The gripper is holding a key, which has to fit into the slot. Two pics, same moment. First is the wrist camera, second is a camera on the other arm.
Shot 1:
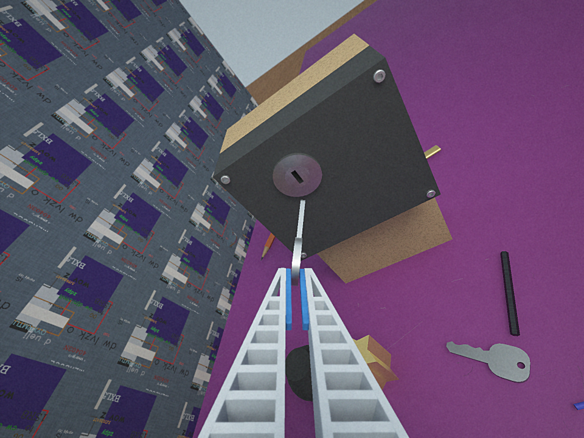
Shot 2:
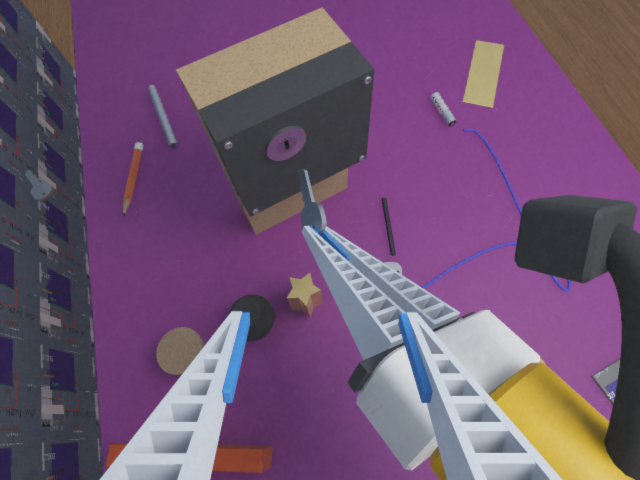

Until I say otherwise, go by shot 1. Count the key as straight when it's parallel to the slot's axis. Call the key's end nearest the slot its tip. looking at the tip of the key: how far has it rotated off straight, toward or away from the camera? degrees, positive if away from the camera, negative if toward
-15°
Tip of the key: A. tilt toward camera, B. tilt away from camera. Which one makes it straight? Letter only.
B
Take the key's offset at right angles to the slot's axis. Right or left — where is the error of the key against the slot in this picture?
Right
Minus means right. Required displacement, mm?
1.6 mm
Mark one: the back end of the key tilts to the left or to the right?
left
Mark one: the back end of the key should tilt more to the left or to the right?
right
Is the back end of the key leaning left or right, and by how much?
Left, 10°
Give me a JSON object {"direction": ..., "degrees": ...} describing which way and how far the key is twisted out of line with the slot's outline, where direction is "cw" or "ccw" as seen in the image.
{"direction": "cw", "degrees": 36}
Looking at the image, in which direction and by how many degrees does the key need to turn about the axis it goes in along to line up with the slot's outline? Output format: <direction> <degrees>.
counterclockwise 36
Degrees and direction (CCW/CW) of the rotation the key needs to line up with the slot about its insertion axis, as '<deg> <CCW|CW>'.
36 CCW
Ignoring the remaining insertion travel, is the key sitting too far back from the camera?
Yes.
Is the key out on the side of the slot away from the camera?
Yes
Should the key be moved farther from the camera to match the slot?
No
